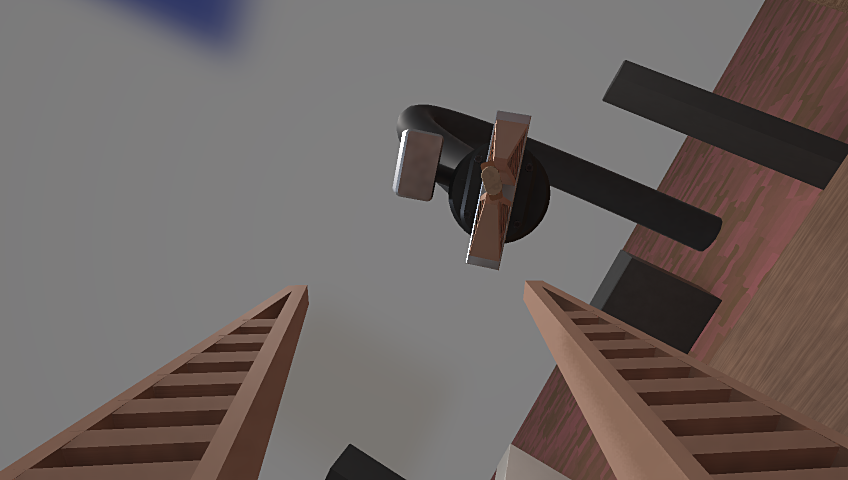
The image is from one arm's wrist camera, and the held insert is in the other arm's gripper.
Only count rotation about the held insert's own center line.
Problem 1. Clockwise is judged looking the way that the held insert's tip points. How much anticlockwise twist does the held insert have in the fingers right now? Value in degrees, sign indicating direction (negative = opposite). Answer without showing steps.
-27
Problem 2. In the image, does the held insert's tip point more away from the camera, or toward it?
Toward
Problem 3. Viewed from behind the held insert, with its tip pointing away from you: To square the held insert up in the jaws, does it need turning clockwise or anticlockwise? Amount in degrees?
27° anticlockwise
